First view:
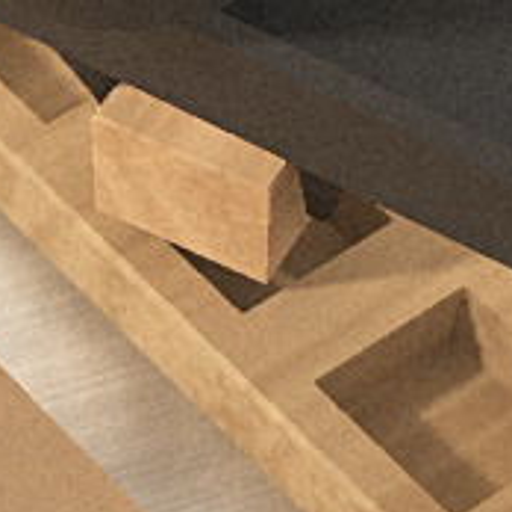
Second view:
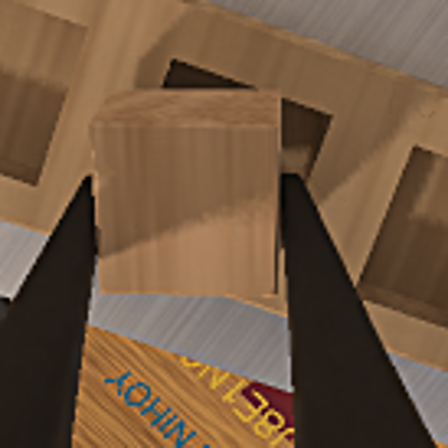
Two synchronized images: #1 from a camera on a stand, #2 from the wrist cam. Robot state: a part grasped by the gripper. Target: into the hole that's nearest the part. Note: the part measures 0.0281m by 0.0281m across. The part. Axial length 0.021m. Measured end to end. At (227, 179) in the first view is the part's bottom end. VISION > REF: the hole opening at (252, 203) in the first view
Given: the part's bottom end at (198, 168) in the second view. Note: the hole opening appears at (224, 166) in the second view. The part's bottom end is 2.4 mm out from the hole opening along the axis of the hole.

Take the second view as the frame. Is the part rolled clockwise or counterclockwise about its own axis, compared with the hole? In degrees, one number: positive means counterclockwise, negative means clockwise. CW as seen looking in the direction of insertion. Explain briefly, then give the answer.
Across its leading end, its midline runs from (120, 167) to (276, 169)
Matched to the hole, that would run from (124, 142) to (271, 195)
So it's rolled about 20° counterclockwise
Final answer: 20
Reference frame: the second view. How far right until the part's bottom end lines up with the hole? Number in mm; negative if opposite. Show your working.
Leading end at (198, 168), hole at (224, 166)
Gap along the axis ≈ 2.4 mm
Pushed straight in, it lands at (198, 165)
Its miss has a component of 25.4 px left
Scale that way ≈ 5.75 px/mm
Offset = 25.4 / 5.75 = 4.4 mm
Final answer: 4.4
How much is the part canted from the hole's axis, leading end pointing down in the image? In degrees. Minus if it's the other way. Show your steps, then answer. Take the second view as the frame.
Leading end at (198, 168)
20 mm back along its center line: (186, 210)
If it were straight, that would be at (194, 196)
The difference has a component of 13.9 px down in the image
At about 6.36 px/mm, that's 13.9 / 6.36 = 2.2 mm
Its rear end leans asin(2.2 / 20) = 6° that way, so its leading end points up in the image
Final answer: -6
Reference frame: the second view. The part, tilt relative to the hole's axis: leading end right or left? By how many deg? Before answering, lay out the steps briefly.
Leading end at (198, 168)
20 mm back along its center line: (186, 210)
If it were straight, that would be at (194, 196)
The difference has a component of 8.0 px left
At about 6.56 px/mm, that's 8.0 / 6.56 = 1.2 mm
Its rear end leans asin(1.2 / 20) = 3° that way, so its leading end points right
Final answer: 3° right
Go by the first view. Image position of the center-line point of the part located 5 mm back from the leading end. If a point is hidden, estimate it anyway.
(228, 157)
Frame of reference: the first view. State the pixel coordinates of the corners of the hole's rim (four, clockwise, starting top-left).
(110, 187), (261, 98), (394, 220), (242, 314)
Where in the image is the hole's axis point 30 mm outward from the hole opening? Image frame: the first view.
(279, 57)
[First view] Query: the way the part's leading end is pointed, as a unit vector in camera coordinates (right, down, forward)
[0.07, 0.48, 0.88]
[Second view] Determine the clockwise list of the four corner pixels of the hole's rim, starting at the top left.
(172, 57), (333, 115), (274, 269), (117, 215)
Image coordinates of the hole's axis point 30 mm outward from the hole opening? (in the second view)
(222, 209)
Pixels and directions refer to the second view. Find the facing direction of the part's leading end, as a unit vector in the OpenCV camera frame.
[0.06, -0.32, 0.94]
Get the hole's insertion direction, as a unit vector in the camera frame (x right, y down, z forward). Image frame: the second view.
[0.00, -0.22, 0.98]
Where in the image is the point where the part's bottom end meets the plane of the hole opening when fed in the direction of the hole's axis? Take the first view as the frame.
(225, 190)
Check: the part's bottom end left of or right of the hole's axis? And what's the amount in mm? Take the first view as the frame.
4.1 mm left
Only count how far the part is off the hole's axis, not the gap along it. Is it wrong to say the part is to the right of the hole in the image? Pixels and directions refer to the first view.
Yes
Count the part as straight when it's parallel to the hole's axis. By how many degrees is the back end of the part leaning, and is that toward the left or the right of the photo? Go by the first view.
6°, toward the left.
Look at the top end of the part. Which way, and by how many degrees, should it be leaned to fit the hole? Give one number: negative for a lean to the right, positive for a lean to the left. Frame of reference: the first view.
-6°
